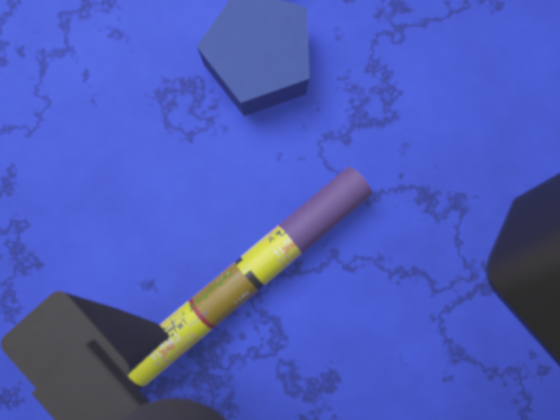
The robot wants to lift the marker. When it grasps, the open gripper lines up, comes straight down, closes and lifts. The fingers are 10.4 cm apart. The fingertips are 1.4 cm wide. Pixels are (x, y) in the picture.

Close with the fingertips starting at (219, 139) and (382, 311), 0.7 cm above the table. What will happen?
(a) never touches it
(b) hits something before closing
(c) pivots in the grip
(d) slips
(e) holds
e
